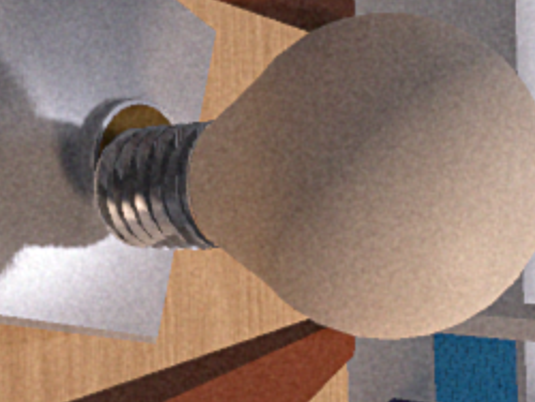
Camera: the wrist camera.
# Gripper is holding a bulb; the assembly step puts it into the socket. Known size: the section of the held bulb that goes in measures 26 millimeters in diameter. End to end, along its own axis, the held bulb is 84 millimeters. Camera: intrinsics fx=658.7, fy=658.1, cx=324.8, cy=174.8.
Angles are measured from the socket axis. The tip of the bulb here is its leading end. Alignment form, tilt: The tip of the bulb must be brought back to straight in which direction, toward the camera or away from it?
The tip must be brought back 2° toward the camera.

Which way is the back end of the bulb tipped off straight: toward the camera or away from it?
The back end is tipped toward the camera.

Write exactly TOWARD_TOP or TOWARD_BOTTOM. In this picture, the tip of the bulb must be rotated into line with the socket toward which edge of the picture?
TOWARD_TOP

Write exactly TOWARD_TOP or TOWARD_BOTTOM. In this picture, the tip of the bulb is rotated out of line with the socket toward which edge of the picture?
TOWARD_BOTTOM

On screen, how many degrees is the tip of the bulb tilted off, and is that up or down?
2°, down

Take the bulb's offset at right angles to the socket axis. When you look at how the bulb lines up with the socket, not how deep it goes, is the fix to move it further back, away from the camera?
Yes

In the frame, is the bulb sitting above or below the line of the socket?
Below

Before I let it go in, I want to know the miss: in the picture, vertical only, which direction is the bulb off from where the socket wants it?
Down

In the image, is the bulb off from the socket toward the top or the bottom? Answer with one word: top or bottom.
bottom
